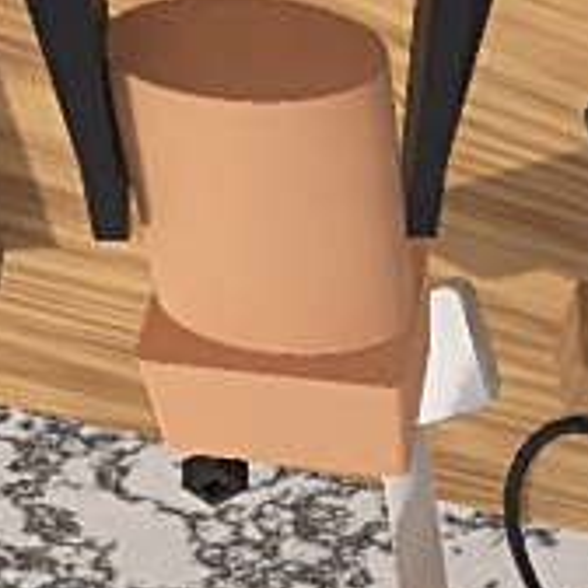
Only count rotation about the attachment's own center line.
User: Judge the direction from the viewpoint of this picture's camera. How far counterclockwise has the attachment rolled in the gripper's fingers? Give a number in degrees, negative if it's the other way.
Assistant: -13
